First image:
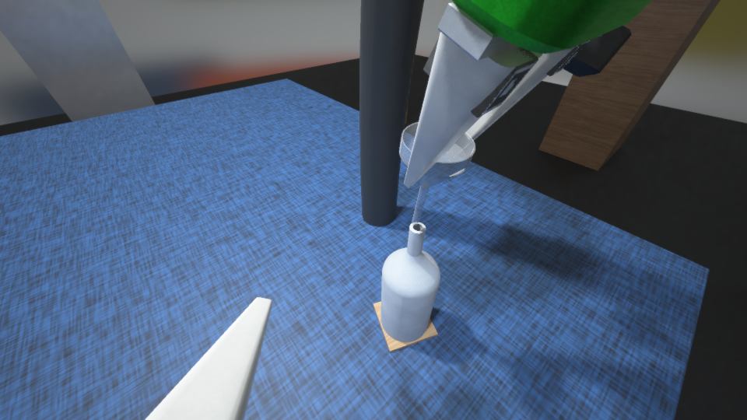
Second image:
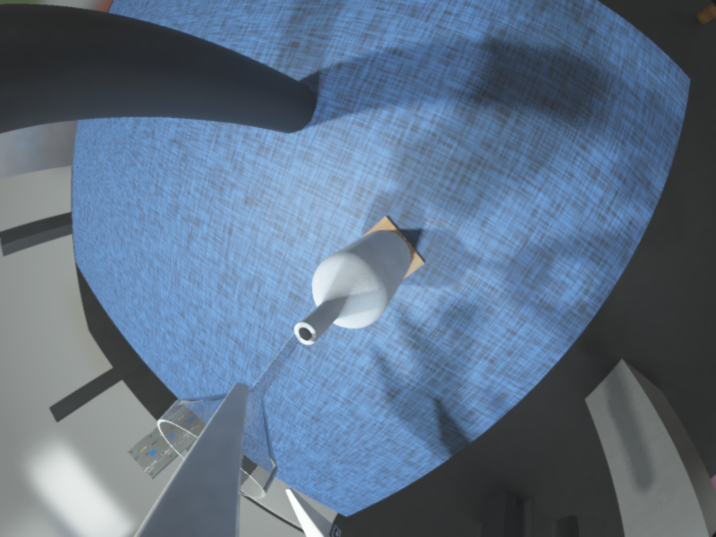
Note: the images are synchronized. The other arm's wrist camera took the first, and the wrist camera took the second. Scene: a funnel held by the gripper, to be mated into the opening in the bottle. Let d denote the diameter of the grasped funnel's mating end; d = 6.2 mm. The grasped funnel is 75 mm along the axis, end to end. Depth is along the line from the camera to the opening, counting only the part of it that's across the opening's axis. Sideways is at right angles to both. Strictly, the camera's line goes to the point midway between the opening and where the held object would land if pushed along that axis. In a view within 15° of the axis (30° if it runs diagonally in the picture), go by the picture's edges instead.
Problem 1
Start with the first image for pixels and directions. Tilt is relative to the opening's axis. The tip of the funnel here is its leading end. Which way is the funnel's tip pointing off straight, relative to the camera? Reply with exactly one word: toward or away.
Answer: away

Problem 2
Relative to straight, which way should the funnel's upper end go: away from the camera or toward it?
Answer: Its upper end should go away from the camera.

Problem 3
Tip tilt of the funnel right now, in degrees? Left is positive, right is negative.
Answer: +5°

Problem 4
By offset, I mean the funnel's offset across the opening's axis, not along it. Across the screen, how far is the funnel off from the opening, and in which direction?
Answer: 3 mm to the left
